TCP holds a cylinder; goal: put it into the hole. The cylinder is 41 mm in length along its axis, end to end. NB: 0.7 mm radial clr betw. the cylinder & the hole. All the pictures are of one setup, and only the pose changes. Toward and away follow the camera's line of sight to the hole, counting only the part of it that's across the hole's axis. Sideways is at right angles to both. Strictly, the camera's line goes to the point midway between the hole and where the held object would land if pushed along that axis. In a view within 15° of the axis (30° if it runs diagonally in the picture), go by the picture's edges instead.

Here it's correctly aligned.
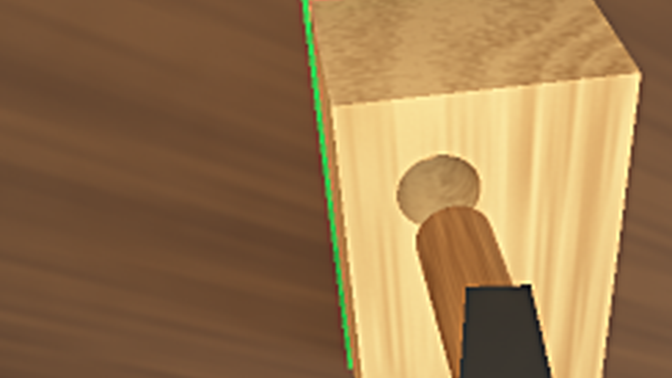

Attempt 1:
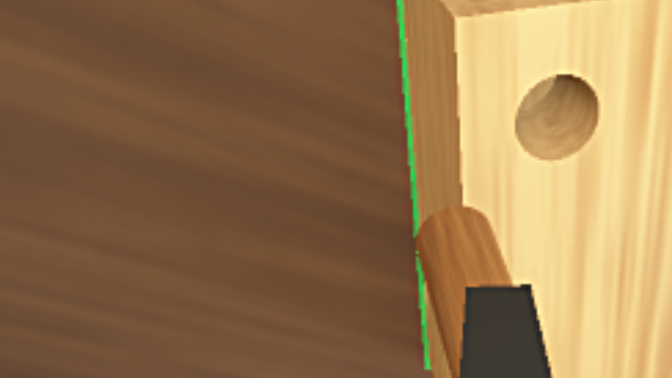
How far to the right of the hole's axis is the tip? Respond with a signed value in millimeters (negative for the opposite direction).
-19.2
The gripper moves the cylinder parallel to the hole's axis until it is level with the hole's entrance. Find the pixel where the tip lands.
[441, 213]

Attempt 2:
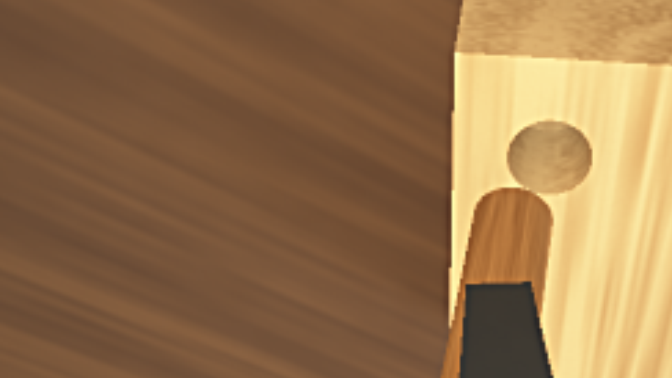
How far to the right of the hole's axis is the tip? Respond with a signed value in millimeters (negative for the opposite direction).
-4.3
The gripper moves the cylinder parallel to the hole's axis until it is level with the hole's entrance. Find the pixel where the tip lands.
[517, 158]

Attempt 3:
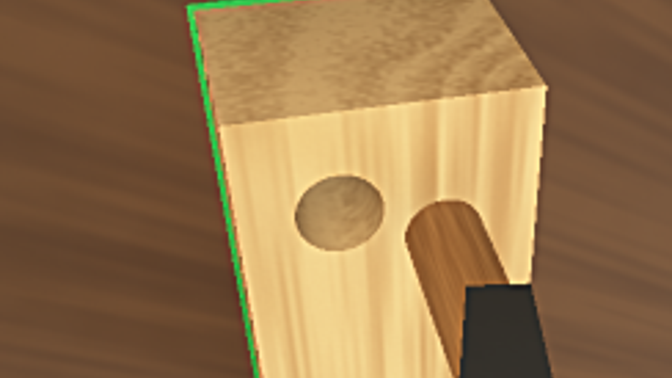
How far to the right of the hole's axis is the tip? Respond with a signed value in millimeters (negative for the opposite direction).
11.4
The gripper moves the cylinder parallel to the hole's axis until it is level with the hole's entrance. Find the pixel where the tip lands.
[432, 205]

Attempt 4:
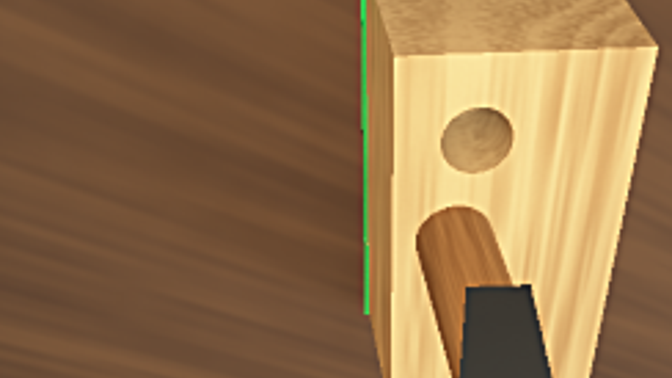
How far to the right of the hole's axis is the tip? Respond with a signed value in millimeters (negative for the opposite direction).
-7.6
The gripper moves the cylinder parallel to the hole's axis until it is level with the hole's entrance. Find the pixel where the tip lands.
[413, 112]

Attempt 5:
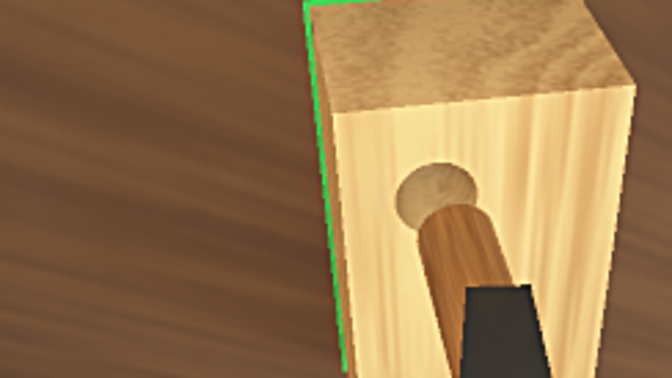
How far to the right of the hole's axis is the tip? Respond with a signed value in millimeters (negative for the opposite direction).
0.9
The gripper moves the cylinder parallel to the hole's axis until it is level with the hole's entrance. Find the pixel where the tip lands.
[438, 184]

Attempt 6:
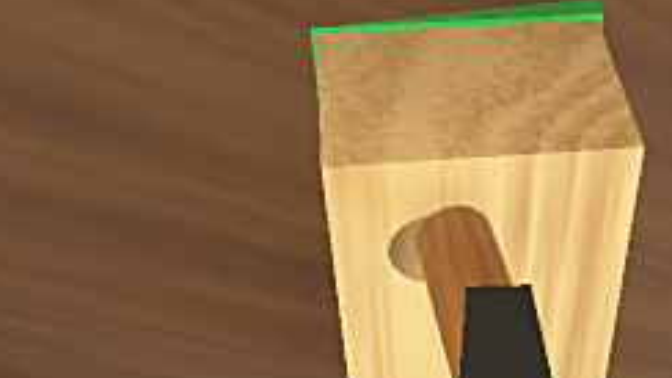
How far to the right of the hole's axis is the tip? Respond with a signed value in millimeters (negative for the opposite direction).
2.9
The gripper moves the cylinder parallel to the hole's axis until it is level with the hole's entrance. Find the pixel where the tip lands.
[450, 225]

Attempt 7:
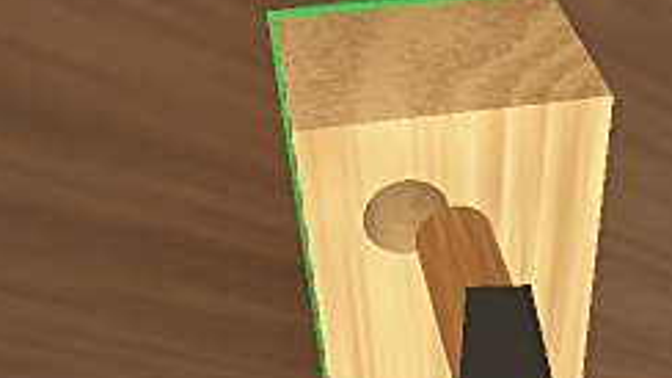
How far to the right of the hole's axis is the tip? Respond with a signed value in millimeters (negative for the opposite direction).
5.1
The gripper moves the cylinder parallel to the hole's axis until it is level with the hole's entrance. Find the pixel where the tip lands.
[445, 212]
